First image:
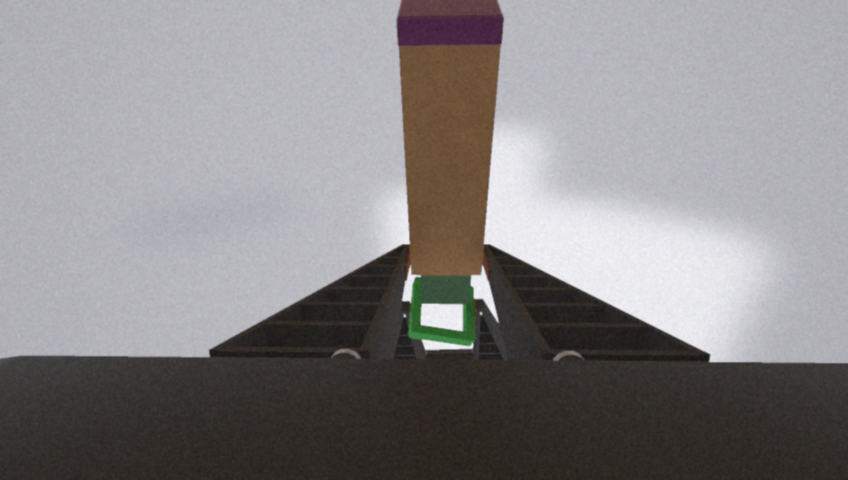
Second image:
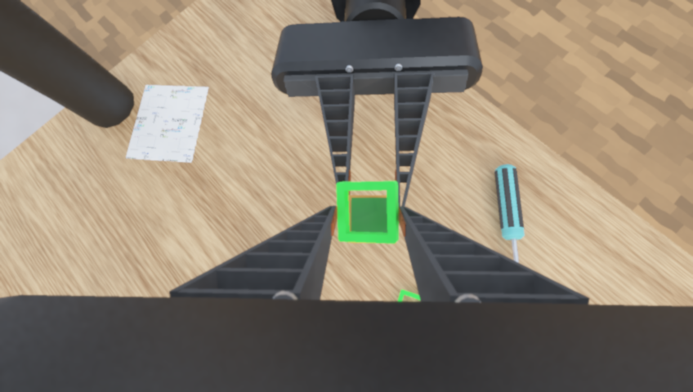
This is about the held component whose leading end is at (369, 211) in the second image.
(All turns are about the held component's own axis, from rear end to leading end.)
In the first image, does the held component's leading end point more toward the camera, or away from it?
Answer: toward
